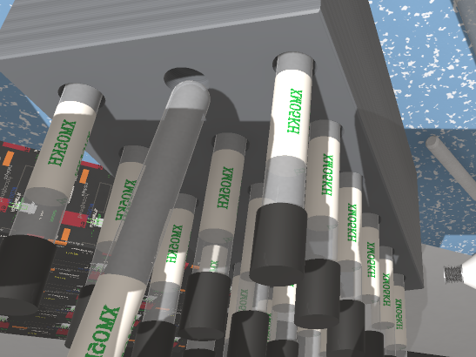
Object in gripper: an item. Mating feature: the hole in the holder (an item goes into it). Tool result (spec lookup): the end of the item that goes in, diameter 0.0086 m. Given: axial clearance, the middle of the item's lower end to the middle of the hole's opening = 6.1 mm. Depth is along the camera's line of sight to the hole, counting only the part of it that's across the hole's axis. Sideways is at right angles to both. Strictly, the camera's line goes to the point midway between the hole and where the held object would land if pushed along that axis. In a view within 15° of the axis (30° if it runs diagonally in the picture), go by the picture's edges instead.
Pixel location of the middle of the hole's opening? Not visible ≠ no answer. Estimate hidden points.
[186, 81]
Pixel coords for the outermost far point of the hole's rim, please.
[184, 94]
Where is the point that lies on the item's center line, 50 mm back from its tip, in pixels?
[118, 293]
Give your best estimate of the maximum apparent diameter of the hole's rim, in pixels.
46 px
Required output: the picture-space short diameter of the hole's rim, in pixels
27 px
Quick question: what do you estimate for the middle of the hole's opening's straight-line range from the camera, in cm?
16.0 cm
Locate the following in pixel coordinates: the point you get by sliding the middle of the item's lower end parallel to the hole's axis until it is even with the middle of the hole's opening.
[200, 65]
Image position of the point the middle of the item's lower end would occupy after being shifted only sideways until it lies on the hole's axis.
[182, 101]
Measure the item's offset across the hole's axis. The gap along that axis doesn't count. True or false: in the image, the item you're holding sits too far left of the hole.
False
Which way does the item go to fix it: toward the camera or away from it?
Away from the camera, 7.3 mm.
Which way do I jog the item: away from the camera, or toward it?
away
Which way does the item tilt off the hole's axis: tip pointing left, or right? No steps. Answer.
right
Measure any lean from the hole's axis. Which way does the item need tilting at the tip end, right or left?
Left
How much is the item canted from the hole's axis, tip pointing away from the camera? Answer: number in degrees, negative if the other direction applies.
-5
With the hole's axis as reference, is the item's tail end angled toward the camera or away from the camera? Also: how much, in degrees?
away, 5°
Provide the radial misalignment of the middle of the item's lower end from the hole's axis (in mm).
7.6 mm
